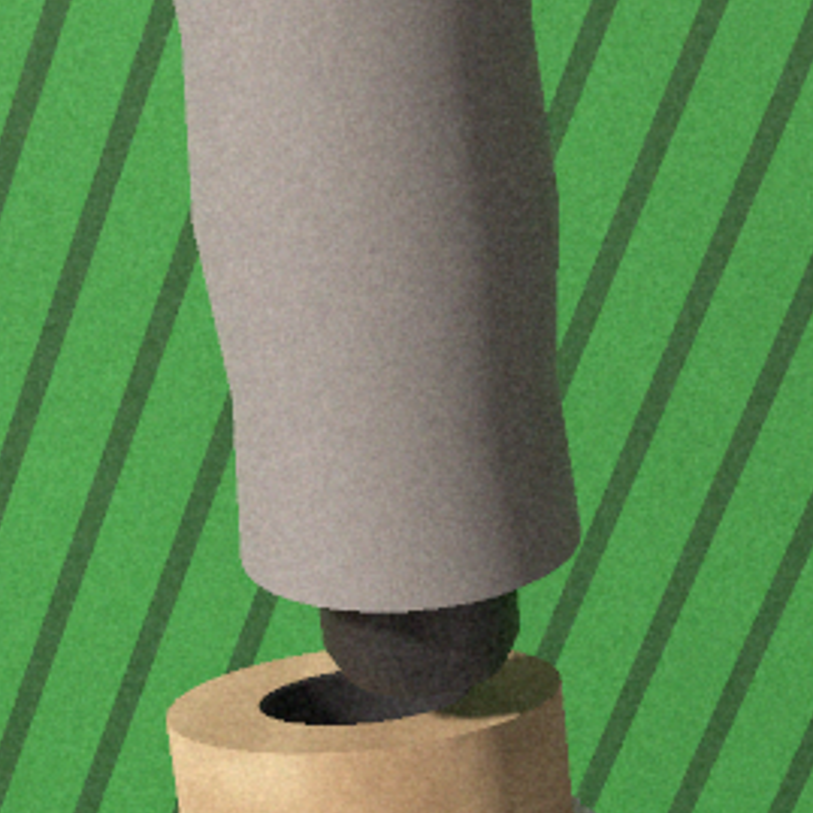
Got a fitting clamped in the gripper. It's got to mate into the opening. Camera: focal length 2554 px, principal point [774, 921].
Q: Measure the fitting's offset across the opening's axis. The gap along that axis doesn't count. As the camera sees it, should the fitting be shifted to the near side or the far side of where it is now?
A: the far side
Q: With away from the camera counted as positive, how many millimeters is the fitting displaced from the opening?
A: -4.0 mm
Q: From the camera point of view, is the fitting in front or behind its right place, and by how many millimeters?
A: In front, 4.0 mm
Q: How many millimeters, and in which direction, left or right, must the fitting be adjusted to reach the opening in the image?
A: 2.5 mm, left
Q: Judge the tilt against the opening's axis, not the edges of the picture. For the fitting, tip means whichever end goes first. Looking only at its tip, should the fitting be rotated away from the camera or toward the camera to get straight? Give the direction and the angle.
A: Toward the camera, 11°
